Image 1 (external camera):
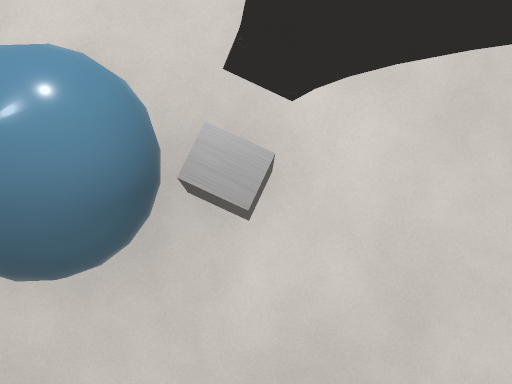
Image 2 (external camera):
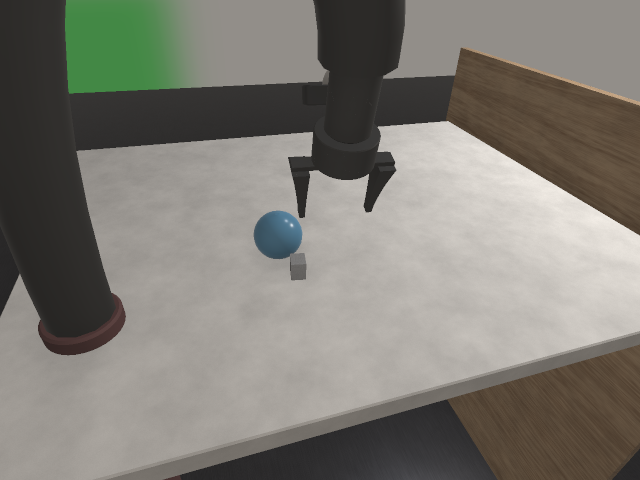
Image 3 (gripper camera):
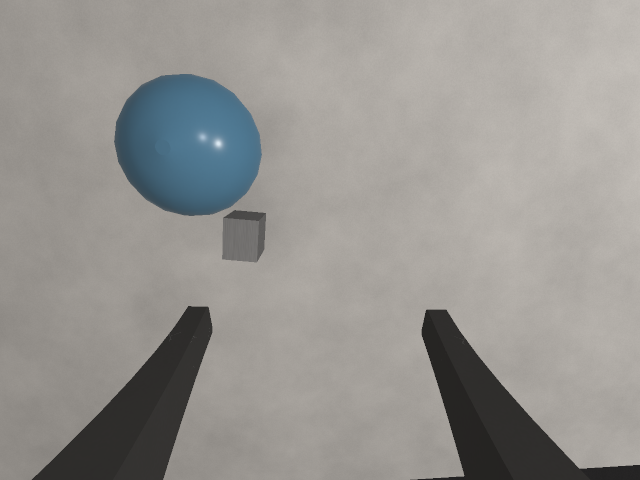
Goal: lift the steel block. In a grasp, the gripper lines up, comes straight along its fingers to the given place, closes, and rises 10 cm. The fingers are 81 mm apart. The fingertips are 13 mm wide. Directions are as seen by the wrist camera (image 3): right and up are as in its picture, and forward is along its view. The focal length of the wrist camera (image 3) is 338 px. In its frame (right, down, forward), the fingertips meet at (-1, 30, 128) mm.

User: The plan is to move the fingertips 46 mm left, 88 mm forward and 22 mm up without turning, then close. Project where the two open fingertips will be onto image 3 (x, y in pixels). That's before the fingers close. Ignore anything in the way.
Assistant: (183, 252) and (309, 253)

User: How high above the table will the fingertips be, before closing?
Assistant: 15 mm

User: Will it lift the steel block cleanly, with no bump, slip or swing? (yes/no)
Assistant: yes

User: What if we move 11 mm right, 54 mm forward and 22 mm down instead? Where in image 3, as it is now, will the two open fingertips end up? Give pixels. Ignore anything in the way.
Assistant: (262, 336) and (412, 338)

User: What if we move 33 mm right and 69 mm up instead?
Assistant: (296, 137) and (509, 140)

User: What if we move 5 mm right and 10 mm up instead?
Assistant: (223, 291) and (435, 294)

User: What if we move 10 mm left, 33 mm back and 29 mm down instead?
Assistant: (136, 448) and (424, 451)

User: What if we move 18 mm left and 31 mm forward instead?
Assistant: (194, 302) and (366, 305)

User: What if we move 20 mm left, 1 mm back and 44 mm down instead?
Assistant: (155, 434) and (371, 437)

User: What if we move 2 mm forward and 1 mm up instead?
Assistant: (212, 313) and (422, 316)

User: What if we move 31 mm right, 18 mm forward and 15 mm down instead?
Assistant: (295, 343) and (481, 345)
